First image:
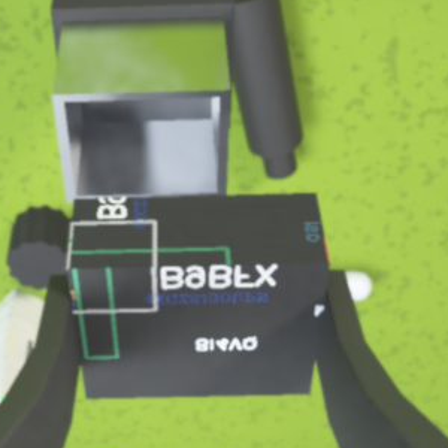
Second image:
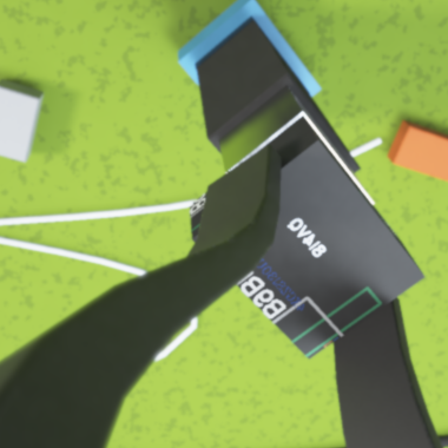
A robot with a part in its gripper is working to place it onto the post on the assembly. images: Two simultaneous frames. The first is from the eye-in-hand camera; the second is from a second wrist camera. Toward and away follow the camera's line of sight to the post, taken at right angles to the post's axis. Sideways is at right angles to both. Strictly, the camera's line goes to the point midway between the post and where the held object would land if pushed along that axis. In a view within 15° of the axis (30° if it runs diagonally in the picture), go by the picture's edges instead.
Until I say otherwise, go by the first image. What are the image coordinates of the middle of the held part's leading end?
(194, 265)

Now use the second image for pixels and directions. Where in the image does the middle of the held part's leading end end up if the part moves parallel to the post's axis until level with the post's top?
(277, 167)

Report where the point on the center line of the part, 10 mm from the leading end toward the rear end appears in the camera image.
(308, 247)

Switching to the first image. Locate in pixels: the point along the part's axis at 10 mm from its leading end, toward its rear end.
(196, 313)

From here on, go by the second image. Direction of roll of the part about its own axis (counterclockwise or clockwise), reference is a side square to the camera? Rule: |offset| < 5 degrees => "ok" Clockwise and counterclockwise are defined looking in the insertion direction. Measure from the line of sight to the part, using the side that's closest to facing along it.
Counterclockwise

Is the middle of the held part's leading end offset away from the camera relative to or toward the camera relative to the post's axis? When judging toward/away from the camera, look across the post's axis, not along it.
Toward

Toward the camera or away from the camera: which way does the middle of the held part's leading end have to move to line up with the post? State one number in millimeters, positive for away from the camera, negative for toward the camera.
+7.2

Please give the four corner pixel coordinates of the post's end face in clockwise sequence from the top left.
(225, 173), (302, 111), (374, 203), (300, 258)

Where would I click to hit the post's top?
(301, 189)

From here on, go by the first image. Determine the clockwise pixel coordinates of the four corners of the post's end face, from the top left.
(52, 95), (230, 89), (226, 198), (66, 202)

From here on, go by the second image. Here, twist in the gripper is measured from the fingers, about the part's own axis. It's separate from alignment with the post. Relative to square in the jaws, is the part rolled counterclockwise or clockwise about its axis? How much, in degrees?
Clockwise, 0.1 degrees

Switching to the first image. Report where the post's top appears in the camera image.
(144, 149)

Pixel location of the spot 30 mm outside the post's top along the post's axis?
(142, 268)

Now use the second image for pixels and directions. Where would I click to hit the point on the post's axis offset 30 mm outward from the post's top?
(327, 246)

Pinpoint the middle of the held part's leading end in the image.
(299, 224)

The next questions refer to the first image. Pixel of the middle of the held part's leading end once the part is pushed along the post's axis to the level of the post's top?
(189, 142)
